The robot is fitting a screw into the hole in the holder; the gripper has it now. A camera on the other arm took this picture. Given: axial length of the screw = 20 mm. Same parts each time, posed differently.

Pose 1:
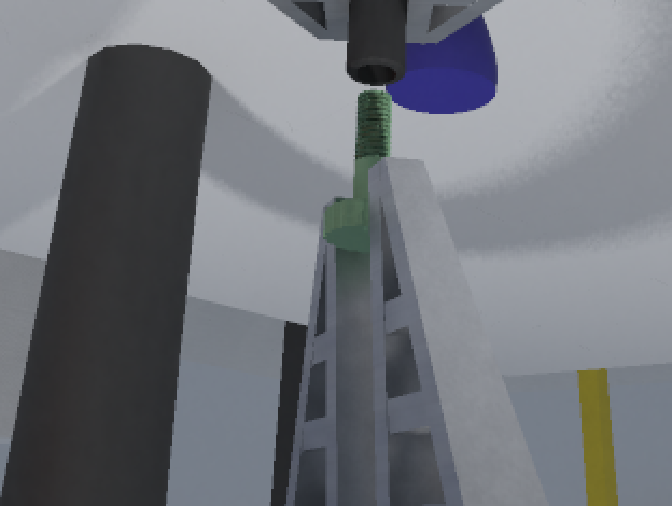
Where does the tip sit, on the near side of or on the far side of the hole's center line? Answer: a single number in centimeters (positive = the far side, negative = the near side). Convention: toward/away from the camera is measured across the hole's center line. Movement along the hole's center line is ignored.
0.00
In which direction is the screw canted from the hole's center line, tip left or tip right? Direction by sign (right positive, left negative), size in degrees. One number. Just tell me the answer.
0
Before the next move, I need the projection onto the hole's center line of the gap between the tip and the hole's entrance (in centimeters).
0.36 cm

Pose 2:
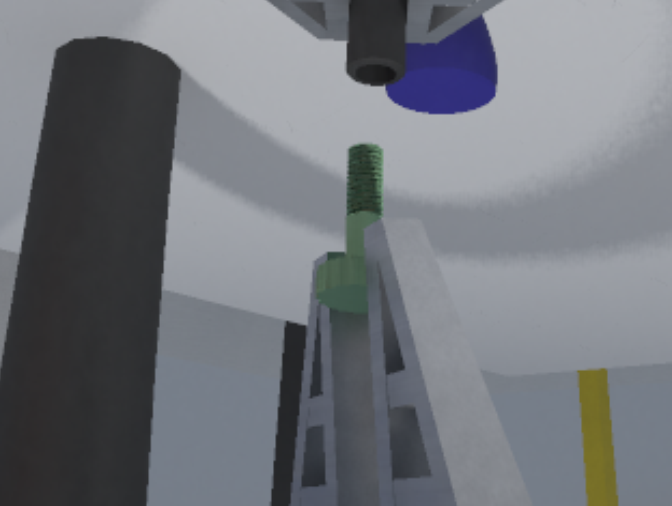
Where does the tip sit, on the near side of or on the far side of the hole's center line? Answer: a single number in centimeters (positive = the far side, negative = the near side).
0.07
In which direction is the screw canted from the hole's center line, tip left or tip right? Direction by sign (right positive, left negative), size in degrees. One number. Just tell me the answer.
-1
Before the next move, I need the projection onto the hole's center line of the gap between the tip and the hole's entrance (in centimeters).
1.13 cm

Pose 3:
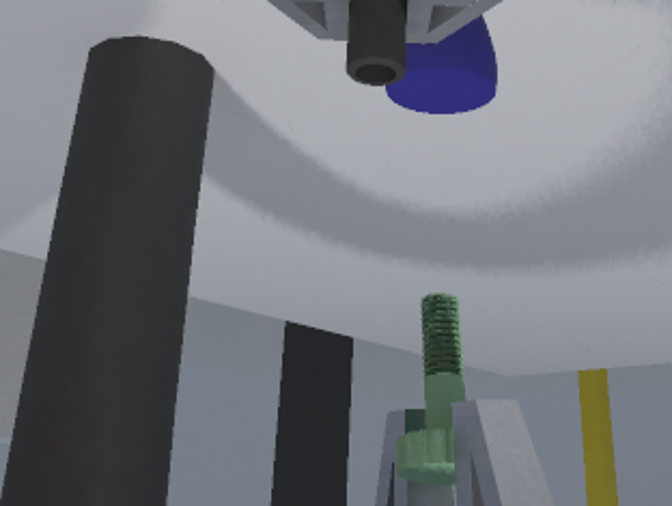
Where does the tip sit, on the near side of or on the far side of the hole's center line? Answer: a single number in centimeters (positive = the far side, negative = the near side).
0.35
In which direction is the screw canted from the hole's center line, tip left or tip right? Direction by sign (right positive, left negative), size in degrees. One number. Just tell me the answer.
-3
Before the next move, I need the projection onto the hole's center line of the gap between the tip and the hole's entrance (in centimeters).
3.02 cm

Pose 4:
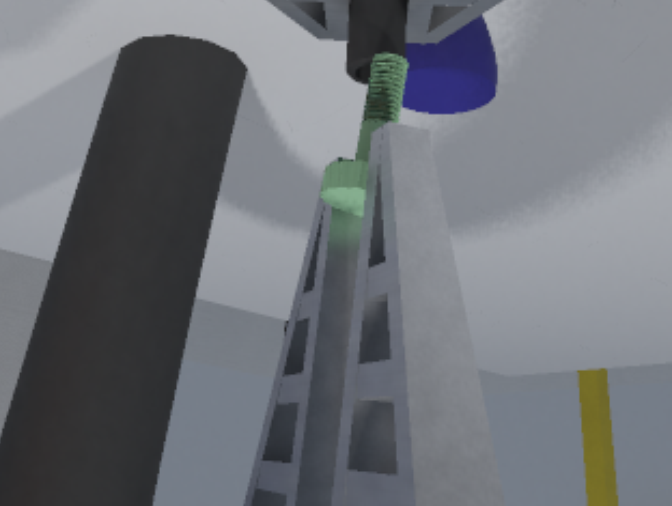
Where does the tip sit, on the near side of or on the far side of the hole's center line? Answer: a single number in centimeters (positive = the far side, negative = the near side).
-0.50
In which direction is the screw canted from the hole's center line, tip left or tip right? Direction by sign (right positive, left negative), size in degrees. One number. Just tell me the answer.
7
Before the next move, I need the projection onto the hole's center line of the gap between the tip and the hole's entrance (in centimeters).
0.04 cm

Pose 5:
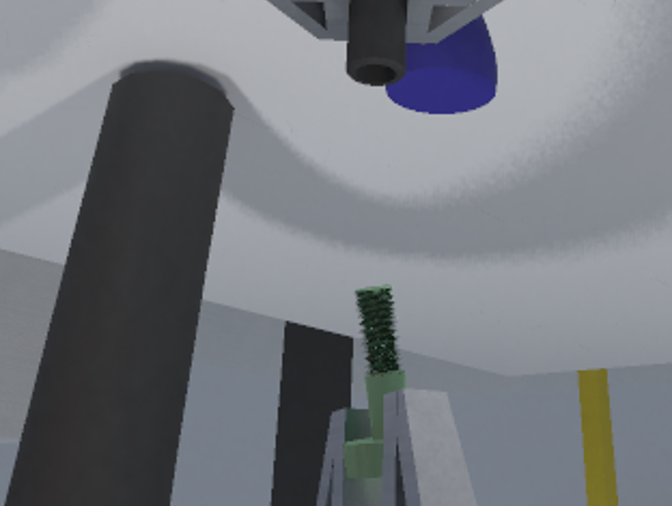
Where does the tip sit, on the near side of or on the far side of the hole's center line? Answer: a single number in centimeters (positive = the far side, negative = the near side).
-0.16
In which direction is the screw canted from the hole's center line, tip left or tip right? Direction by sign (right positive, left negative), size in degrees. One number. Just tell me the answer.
-10
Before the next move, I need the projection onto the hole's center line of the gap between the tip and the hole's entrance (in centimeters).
3.04 cm

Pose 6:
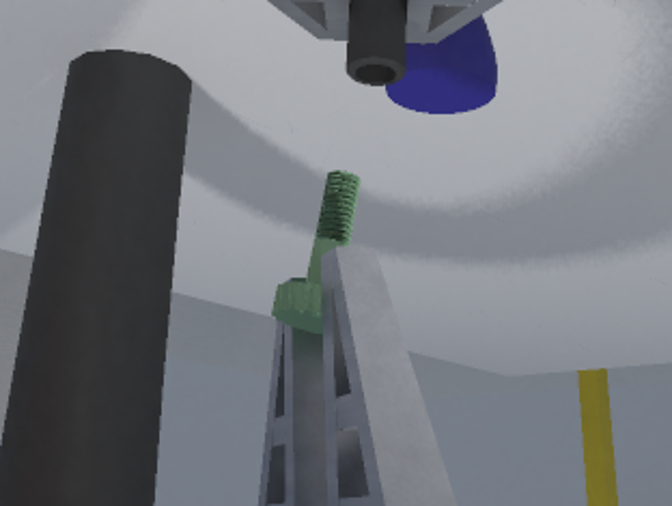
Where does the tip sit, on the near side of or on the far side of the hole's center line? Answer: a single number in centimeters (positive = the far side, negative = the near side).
0.60
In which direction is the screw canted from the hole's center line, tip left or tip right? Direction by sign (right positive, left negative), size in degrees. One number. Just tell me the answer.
7
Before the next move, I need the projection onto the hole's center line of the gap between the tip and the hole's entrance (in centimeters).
1.34 cm

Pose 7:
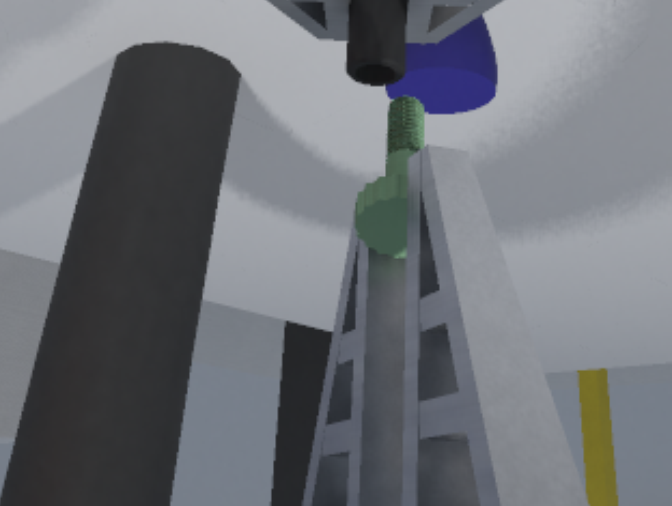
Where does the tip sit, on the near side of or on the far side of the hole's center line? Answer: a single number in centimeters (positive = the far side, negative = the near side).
-0.10
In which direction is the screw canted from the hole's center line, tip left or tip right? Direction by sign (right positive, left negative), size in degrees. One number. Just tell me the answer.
0
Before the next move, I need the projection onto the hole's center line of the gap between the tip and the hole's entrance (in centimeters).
0.56 cm

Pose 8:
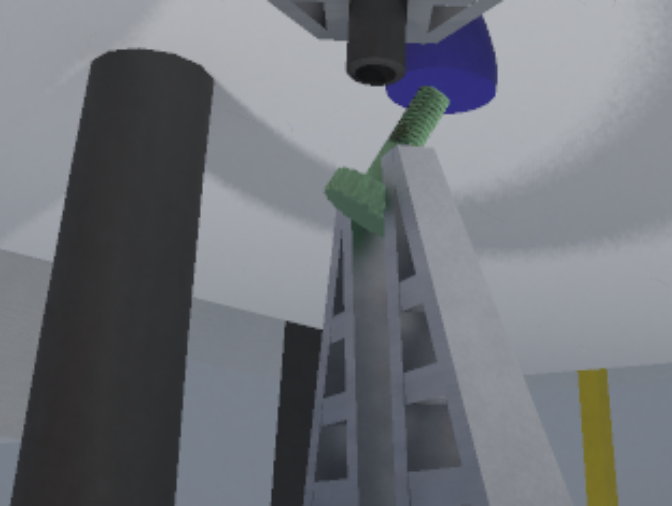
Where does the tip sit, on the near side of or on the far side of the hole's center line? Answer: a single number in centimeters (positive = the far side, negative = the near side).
0.31
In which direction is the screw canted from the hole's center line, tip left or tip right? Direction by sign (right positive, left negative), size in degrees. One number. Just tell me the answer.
29
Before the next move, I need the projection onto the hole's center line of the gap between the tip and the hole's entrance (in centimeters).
0.16 cm
